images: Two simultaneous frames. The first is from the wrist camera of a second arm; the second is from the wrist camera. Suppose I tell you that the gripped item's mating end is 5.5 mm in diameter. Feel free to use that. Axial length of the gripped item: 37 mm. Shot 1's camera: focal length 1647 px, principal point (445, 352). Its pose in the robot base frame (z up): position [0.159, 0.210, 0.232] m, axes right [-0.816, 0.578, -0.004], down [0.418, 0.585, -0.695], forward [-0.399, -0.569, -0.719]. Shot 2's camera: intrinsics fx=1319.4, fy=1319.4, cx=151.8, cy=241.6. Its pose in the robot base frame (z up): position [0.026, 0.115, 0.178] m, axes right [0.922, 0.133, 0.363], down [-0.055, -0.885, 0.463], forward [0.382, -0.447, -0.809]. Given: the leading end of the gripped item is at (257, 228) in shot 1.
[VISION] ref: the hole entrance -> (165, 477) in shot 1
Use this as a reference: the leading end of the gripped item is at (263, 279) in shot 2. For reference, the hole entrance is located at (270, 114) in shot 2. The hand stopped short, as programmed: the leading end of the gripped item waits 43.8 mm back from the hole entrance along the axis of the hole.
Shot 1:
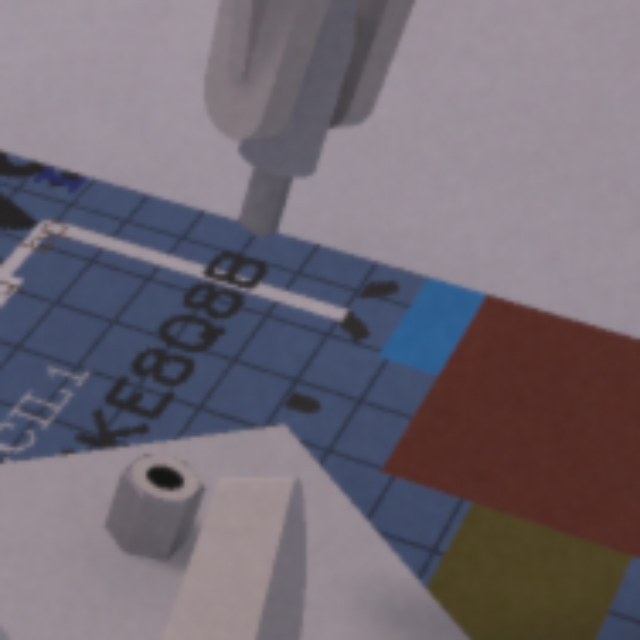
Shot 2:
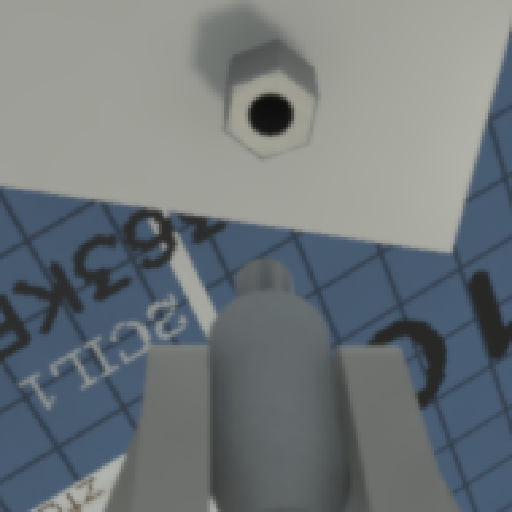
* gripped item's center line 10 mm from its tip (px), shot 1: (275, 164)
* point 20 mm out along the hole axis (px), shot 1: (202, 370)
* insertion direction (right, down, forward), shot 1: [-0.34, 0.81, 0.48]
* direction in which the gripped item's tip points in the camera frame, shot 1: [-0.30, 0.82, 0.49]
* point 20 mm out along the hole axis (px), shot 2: (273, 179)
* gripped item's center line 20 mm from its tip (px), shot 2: (273, 402)
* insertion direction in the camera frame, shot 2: [0.07, -0.44, 0.89]
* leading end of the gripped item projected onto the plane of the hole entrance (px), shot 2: (259, 115)
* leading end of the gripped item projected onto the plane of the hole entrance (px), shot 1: (171, 475)
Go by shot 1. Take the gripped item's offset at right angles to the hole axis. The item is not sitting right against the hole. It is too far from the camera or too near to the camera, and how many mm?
Too far from the camera, by 1.0 mm.
